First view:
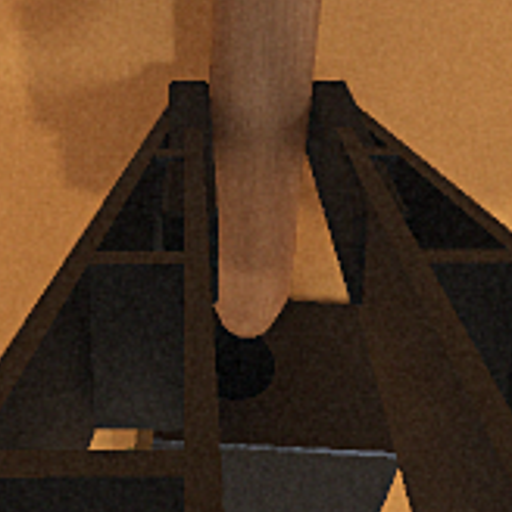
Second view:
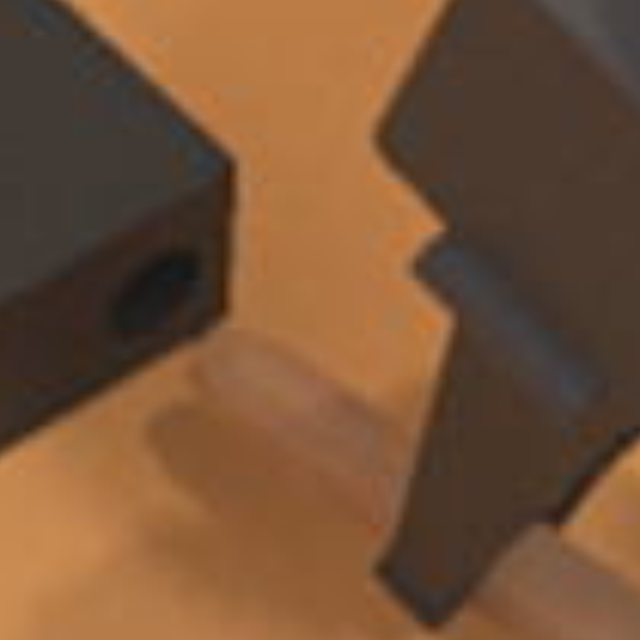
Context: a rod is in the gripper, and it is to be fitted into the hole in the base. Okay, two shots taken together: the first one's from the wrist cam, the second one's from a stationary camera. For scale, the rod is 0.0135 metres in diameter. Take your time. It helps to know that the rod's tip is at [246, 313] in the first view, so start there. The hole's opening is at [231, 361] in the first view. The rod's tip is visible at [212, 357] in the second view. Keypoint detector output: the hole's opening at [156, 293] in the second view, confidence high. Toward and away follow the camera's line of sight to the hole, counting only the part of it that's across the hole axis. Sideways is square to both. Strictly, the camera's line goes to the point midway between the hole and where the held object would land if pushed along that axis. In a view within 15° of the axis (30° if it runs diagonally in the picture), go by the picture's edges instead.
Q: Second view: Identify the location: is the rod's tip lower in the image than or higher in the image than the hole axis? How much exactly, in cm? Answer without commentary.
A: Lower, 0.09 cm

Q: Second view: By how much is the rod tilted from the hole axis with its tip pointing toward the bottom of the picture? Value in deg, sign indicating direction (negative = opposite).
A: +8

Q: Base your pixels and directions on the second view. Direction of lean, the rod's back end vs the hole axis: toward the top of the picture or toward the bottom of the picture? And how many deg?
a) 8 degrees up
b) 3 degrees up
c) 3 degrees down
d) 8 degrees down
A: a

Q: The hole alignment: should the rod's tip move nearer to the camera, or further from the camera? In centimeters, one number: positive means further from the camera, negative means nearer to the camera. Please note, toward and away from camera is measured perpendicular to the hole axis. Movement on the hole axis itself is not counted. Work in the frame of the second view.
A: +0.02
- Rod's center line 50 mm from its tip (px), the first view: [260, 92]
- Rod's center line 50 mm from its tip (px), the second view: [509, 566]
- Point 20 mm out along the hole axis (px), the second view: [255, 389]
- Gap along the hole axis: 1.24 cm
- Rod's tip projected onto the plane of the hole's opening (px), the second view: [150, 297]
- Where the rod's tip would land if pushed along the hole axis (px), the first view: [236, 360]

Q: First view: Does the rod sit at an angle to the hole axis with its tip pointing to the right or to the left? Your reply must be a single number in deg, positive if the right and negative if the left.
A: +5

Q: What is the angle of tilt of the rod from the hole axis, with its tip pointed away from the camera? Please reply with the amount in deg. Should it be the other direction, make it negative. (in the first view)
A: +6
